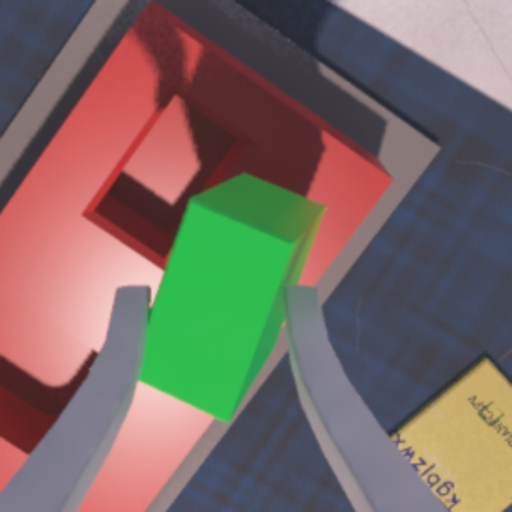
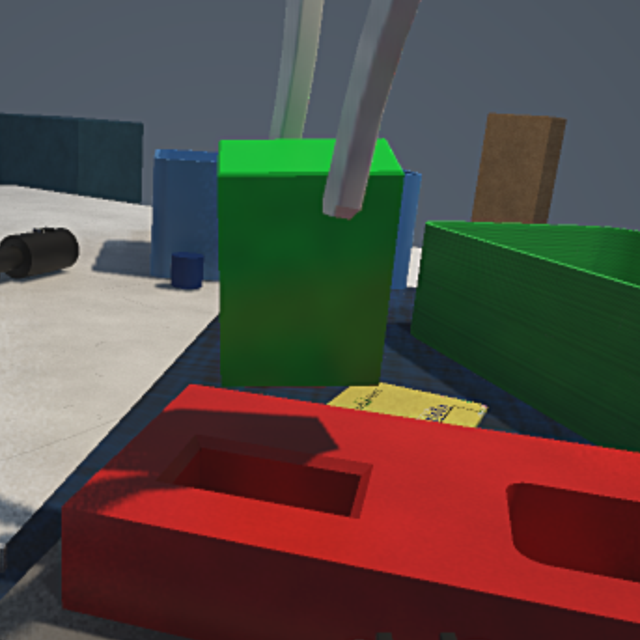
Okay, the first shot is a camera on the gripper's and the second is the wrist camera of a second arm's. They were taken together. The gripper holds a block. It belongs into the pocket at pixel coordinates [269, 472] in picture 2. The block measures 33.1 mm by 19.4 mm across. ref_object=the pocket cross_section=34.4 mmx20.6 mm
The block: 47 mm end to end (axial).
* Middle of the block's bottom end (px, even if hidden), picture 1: (259, 259)
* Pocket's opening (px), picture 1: (169, 179)
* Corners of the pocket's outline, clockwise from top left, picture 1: (175, 96), (247, 146), (163, 261), (92, 213)
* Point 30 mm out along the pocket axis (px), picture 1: (161, 219)
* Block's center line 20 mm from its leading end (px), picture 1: (240, 278)
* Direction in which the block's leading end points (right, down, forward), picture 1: [0.23, 0.03, 0.97]
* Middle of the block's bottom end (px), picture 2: (296, 362)
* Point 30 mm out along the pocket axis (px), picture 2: (282, 324)
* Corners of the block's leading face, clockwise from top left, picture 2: (223, 341), (363, 340), (375, 386), (223, 387)
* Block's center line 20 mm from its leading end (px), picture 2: (300, 281)
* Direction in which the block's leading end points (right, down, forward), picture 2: [0.01, 0.83, 0.56]
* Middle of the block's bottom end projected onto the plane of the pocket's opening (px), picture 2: (290, 427)
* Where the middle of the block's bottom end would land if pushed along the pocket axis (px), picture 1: (256, 236)

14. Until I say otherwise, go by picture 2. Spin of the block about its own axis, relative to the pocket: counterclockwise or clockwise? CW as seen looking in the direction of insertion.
Counterclockwise

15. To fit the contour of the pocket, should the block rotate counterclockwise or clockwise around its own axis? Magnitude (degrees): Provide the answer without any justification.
16° clockwise

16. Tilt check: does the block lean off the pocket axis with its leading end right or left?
Right

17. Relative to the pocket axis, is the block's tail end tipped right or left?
Left

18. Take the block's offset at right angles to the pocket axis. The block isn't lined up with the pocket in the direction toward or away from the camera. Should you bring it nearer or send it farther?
Nearer

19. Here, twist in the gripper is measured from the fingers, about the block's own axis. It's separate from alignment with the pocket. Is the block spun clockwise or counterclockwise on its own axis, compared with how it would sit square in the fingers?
Clockwise

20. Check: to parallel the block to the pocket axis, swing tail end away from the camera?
Yes

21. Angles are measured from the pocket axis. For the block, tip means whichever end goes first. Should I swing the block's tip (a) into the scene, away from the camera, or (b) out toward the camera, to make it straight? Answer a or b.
b

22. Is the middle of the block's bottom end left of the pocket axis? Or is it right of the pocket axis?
Right

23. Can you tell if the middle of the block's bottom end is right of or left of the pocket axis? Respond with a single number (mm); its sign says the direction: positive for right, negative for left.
4
